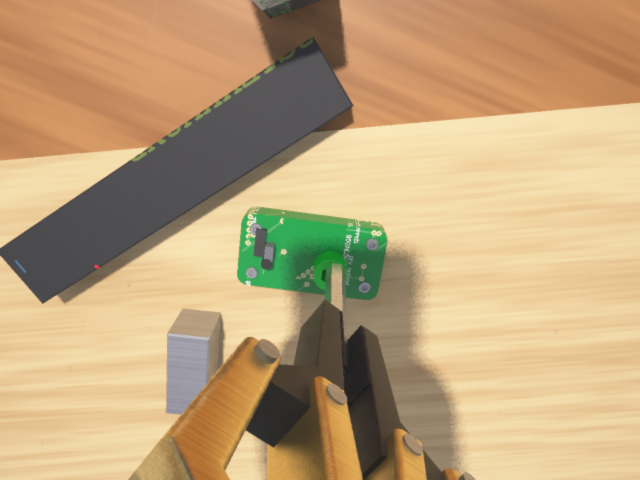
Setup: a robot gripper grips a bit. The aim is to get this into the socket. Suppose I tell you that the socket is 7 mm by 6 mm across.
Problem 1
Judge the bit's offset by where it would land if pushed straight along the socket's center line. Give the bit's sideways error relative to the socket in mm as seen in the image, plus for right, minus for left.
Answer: +1.9 mm
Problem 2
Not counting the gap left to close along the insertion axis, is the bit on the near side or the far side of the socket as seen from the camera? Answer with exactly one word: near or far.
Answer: near
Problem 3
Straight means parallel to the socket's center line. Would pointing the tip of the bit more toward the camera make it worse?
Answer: Yes
